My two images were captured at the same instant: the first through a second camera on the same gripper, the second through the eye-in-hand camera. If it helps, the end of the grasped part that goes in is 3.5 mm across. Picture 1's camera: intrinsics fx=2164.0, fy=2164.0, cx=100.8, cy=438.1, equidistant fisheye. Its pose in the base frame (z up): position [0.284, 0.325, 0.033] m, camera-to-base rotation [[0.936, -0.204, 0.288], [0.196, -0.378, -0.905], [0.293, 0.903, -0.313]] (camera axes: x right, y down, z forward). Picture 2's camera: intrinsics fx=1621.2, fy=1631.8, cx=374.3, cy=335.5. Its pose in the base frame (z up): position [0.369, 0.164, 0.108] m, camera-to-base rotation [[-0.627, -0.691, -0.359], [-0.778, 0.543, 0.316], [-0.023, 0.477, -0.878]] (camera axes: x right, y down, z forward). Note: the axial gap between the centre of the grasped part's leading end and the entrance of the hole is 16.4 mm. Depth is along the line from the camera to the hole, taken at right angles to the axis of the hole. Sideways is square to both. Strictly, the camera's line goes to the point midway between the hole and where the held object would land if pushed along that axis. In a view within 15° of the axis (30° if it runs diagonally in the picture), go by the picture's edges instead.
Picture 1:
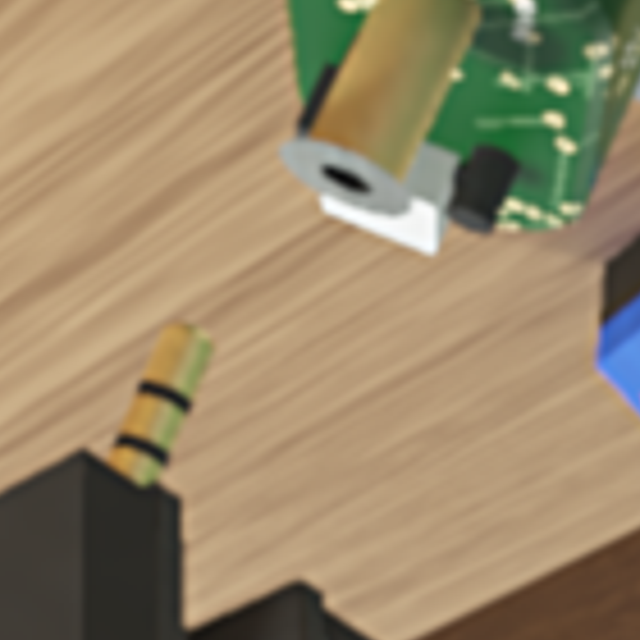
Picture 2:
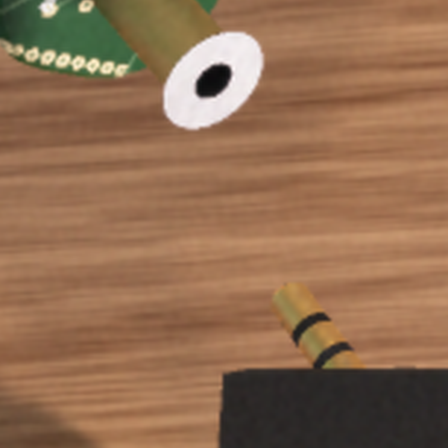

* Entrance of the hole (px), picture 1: (346, 179)
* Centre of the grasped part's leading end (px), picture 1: (192, 331)
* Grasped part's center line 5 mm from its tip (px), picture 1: (161, 405)
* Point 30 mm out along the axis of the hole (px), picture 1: (150, 582)
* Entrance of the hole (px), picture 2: (213, 80)
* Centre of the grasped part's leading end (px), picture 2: (285, 293)
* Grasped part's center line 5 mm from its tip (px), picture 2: (315, 335)
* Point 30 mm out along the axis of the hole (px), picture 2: (422, 316)
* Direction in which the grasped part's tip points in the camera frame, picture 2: [-0.52, -0.68, 0.51]
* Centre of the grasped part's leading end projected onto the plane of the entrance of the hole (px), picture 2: (183, 171)
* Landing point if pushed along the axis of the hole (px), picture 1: (304, 105)
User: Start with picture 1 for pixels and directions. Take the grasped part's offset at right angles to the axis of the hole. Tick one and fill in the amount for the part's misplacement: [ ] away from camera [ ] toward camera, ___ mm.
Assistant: Toward camera, 8.6 mm
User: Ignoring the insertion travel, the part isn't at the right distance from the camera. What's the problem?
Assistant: It's too close to the camera.
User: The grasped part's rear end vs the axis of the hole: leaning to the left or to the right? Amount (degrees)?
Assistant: 3° right
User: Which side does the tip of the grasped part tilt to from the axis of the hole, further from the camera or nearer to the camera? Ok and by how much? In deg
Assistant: 2° further
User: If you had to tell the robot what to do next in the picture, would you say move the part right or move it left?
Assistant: I'd say move it right.
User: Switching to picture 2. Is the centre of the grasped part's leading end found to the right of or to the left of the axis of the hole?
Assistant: Left
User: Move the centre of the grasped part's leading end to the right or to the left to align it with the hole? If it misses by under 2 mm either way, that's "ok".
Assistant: Right
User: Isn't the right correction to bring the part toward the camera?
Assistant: Yes
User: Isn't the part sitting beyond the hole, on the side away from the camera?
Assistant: Yes
